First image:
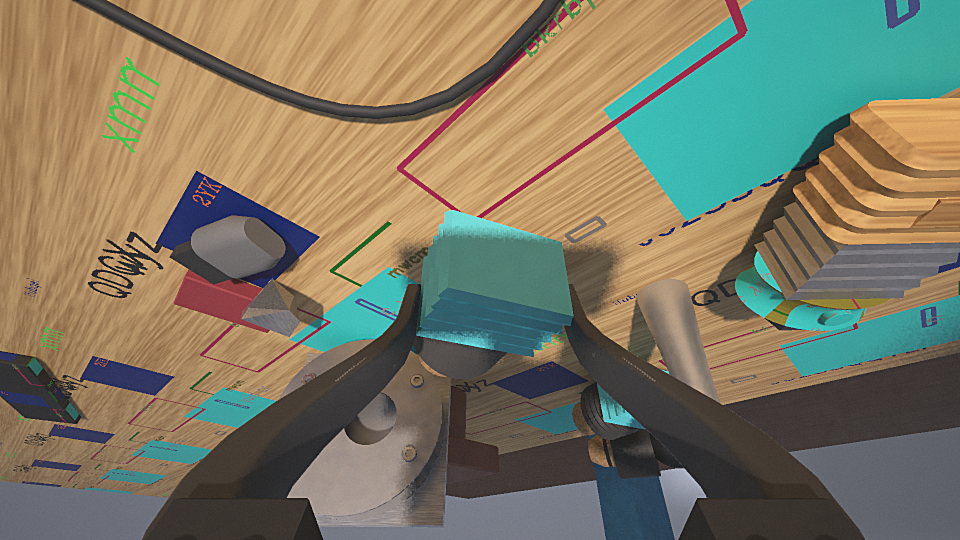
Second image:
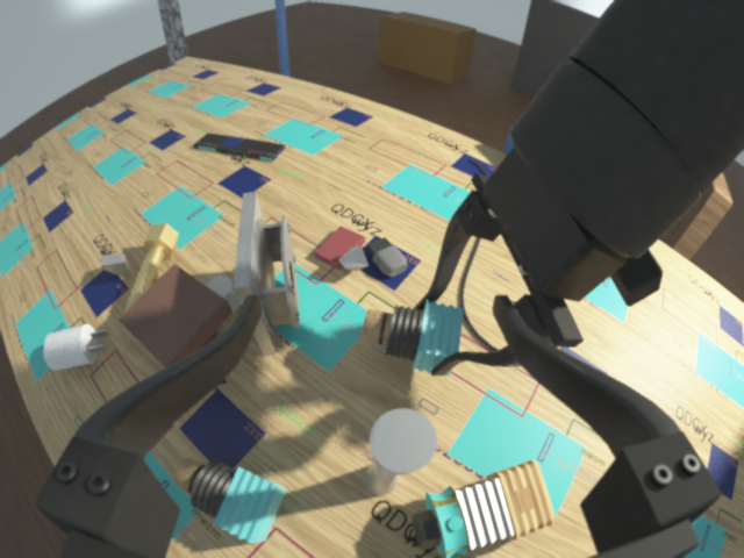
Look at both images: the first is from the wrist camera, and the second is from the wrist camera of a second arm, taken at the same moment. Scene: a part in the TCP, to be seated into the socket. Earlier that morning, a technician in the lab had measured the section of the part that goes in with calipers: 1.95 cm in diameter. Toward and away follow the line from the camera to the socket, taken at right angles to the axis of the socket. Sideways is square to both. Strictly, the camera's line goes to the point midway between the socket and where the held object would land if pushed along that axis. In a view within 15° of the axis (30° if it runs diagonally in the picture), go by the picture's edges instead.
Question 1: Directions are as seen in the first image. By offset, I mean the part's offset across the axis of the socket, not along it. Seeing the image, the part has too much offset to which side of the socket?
The right

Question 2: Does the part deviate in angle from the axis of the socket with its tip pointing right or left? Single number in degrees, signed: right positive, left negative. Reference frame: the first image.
-19

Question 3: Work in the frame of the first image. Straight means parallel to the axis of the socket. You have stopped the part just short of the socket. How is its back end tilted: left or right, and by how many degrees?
Right, 19°

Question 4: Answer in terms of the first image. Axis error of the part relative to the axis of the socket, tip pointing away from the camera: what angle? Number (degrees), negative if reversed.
12

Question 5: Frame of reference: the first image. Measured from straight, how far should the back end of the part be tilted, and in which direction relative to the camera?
12°, away from the camera
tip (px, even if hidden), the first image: [442, 351]
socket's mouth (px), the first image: [370, 417]
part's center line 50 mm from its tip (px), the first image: [502, 274]
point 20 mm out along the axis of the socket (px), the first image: [358, 400]
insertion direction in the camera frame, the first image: [0.00, 0.62, 0.79]
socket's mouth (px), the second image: [291, 278]
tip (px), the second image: [365, 324]
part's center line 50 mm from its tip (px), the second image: [447, 340]
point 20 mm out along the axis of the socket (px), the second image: [323, 274]
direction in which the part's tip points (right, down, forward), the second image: [-0.97, -0.19, 0.13]
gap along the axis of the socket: 41.2 mm
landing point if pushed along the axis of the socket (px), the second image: [296, 332]
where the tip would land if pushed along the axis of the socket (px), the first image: [450, 393]
